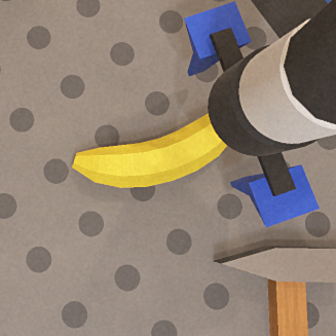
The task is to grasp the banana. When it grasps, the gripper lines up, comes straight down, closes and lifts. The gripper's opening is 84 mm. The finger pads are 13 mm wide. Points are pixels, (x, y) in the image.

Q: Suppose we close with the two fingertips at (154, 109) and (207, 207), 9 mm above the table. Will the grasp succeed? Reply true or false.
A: true
